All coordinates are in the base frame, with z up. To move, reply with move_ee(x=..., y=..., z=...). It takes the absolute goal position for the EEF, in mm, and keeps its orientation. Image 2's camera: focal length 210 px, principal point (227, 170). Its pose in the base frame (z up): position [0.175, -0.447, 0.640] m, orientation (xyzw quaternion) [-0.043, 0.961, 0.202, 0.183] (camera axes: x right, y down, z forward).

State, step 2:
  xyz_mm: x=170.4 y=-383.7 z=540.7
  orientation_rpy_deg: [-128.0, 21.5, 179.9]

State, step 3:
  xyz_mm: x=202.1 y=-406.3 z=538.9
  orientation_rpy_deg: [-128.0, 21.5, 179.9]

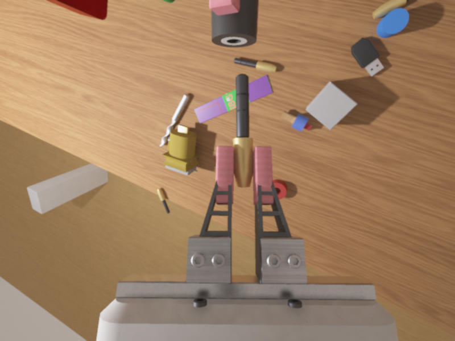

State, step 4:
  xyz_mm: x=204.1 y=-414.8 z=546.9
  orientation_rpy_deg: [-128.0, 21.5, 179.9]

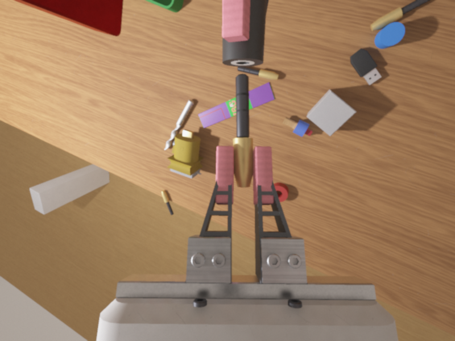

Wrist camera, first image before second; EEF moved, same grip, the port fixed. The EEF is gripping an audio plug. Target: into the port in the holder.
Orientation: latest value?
[-128.0, 21.5, 179.9]
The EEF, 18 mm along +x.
move_ee(x=222.1, y=-414.8, z=546.9)
